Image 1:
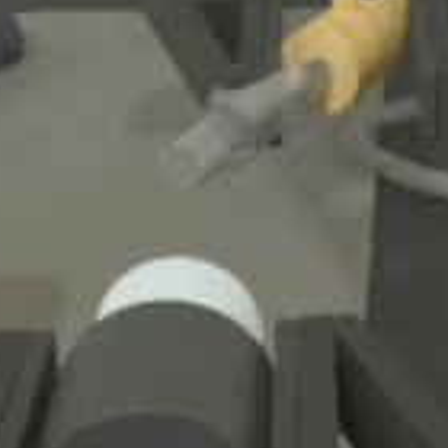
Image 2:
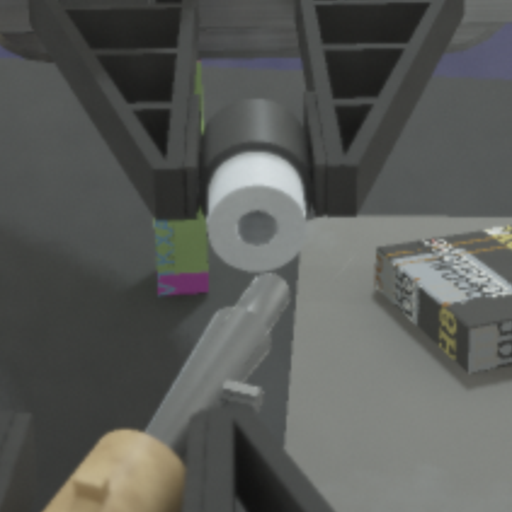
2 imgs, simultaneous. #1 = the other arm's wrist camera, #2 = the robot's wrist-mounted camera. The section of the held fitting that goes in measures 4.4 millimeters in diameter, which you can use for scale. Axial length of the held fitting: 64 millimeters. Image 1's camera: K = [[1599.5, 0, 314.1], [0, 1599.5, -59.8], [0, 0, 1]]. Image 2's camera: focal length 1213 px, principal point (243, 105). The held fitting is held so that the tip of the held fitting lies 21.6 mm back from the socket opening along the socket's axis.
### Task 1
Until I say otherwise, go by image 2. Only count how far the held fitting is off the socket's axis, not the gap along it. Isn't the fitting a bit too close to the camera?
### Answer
Yes
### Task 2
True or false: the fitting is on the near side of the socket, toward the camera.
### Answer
True
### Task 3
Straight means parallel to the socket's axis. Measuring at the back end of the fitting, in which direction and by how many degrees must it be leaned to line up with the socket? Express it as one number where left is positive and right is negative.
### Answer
-24°
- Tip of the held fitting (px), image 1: (180, 168)
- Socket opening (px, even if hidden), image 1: (179, 334)
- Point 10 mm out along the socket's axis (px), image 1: (188, 274)
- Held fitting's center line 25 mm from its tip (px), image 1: (297, 85)
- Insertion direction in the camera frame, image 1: [0.01, 0.24, -0.97]
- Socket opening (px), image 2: (257, 229)
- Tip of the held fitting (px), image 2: (272, 289)
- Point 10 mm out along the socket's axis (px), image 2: (259, 270)
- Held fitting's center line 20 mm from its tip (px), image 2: (193, 402)
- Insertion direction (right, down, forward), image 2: [-0.01, -0.39, 0.92]
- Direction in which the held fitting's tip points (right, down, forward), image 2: [0.39, -0.40, 0.83]
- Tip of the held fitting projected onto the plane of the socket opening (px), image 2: (266, 196)
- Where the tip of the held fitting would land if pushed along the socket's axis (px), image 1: (158, 279)
